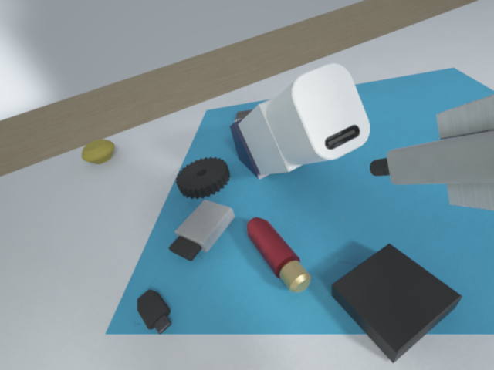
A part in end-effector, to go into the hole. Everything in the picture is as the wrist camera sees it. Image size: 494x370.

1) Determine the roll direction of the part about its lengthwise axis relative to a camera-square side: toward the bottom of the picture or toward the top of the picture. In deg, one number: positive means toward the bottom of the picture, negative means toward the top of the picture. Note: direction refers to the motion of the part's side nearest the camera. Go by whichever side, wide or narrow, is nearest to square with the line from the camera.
5
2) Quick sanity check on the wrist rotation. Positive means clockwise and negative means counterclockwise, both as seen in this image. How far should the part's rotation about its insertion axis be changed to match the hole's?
-14°
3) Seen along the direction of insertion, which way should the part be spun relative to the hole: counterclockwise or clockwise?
It should be spun counterclockwise.
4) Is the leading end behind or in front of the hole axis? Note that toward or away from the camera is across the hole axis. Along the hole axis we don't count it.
In front
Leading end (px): [394, 164]
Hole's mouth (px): [342, 137]
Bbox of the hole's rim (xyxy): [325, 125, 359, 149]
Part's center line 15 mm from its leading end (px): [433, 159]
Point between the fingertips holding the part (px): [462, 155]
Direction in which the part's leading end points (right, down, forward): [-0.27, 0.02, 0.96]
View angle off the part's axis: 46°
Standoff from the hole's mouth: 42.9 mm
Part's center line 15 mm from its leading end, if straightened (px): [433, 160]
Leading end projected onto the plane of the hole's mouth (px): [327, 170]
